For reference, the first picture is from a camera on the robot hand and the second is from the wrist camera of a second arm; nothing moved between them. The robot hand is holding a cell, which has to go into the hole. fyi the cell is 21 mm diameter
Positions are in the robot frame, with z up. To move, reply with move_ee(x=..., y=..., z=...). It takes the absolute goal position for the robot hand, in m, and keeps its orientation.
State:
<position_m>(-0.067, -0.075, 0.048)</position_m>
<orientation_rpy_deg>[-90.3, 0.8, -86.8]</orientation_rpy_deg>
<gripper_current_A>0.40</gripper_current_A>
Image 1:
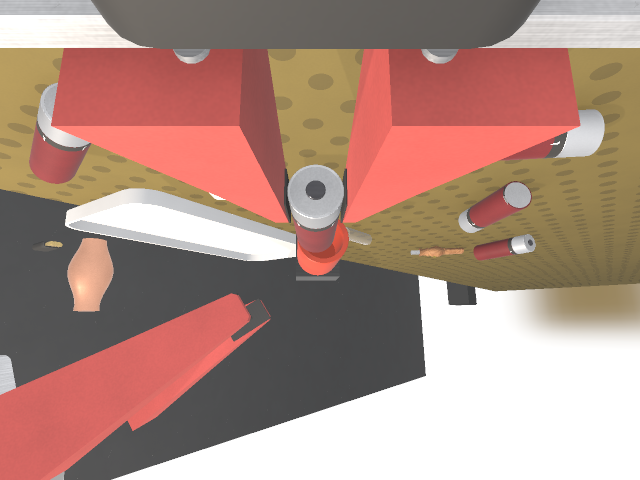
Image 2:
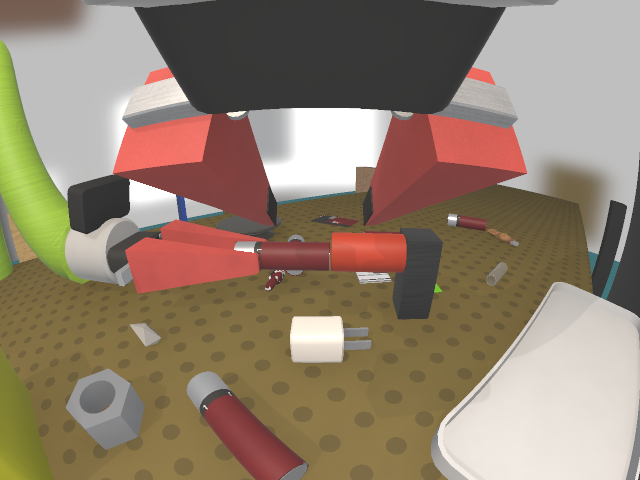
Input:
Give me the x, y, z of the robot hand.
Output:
(-0.067, -0.075, 0.048)
